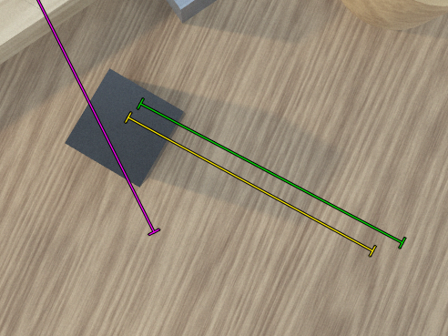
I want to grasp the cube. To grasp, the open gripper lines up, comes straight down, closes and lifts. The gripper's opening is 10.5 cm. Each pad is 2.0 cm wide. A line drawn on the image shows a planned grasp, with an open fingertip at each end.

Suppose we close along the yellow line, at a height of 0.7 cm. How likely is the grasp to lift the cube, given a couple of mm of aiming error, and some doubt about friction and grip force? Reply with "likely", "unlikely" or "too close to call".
unlikely
